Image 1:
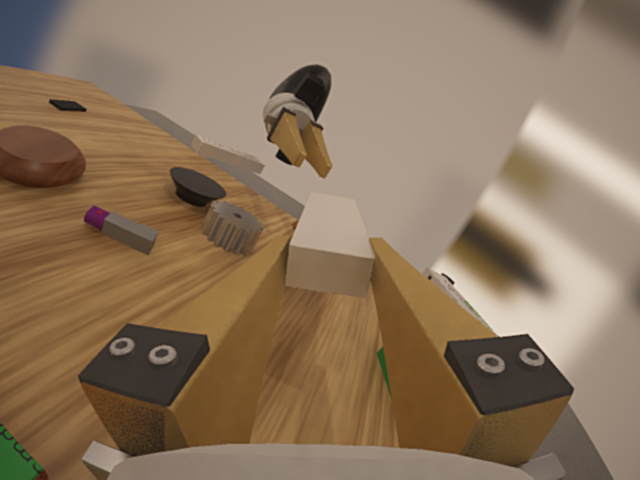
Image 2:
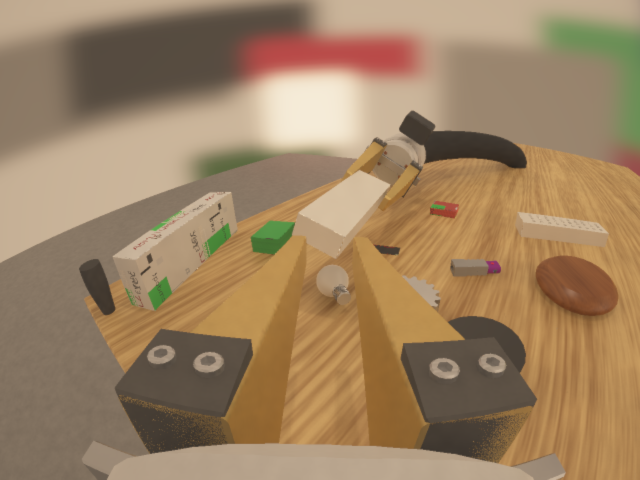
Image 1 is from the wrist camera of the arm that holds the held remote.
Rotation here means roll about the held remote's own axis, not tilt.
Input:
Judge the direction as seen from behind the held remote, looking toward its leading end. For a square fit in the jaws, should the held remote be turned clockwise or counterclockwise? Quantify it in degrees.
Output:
Counterclockwise, 8°
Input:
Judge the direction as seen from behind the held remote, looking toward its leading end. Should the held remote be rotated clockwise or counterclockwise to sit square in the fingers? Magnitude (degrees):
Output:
Counterclockwise, 8°
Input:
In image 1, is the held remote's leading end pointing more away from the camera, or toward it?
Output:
Away
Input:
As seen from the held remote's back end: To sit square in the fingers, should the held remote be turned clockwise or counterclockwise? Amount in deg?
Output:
Counterclockwise, 8°
